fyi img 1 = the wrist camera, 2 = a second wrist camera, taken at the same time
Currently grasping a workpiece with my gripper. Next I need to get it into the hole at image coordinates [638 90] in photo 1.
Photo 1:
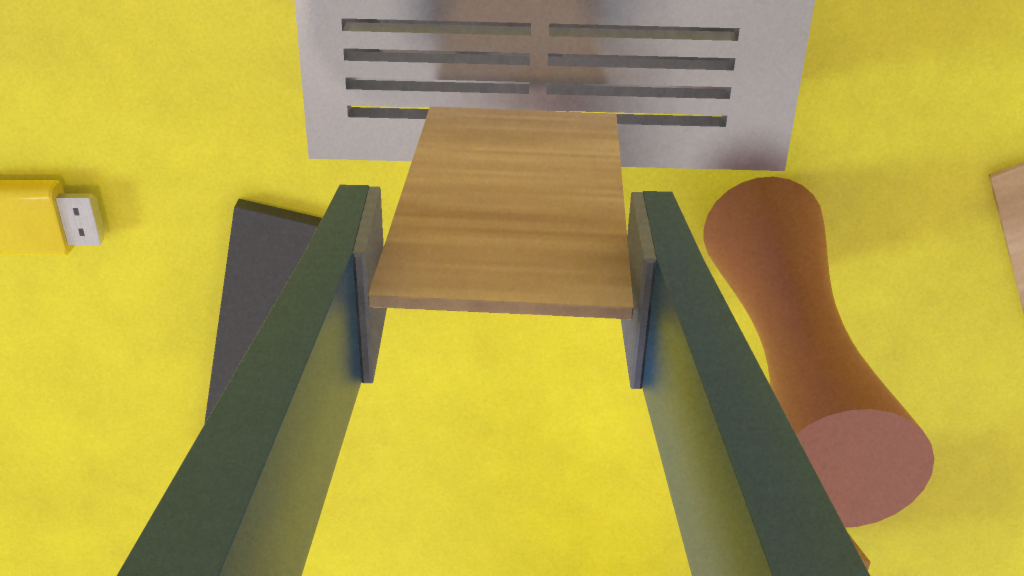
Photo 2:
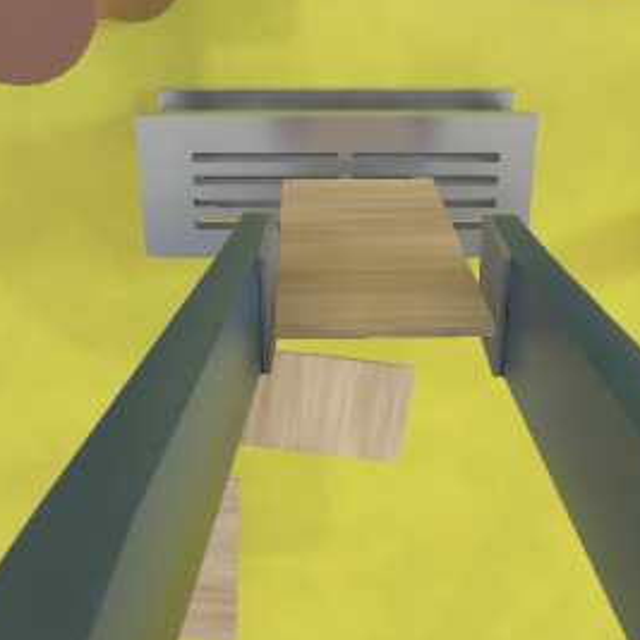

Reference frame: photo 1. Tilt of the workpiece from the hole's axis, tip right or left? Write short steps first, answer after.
Tip at (522, 114)
50 mm back along its center line: (509, 225)
If it were straight, that would be at (520, 235)
The difference has a component of 9.5 px left
At about 6.07 px/mm, that's 9.5 / 6.07 = 1.6 mm
Its rear end leans asin(1.6 / 50) = 2° that way, so its tip points right
=> Right
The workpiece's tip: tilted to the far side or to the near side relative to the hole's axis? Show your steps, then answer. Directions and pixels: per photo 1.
Tip at (522, 114)
50 mm back along its center line: (509, 225)
If it were straight, that would be at (520, 235)
The difference has a component of 10.2 px to the near side
At about 5.33 px/mm, that's 10.2 / 5.33 = 1.9 mm
Its rear end leans asin(1.9 / 50) = 2° that way, so its tip points to the far side
=> Far side
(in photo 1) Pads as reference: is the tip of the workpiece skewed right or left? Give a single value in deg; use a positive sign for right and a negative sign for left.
+3
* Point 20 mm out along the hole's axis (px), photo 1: (647, 129)
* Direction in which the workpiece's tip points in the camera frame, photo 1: [0.06, -0.51, 0.86]
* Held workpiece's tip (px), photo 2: (357, 182)
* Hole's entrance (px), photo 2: (265, 180)
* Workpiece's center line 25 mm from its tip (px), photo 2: (364, 220)
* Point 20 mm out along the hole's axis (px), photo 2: (259, 205)
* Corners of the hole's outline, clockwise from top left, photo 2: (192, 175), (338, 175), (338, 185), (193, 184)
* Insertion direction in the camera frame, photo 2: [0.02, -0.33, 0.94]
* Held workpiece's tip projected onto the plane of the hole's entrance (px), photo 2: (356, 172)
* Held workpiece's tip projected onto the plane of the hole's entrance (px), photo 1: (523, 98)
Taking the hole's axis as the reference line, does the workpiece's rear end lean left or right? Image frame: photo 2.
Right
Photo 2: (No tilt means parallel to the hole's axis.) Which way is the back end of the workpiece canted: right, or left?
It's canted right.
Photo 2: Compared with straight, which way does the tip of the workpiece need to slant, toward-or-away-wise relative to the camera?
Away from the camera
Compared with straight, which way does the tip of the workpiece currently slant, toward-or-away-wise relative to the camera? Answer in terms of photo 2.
Toward the camera
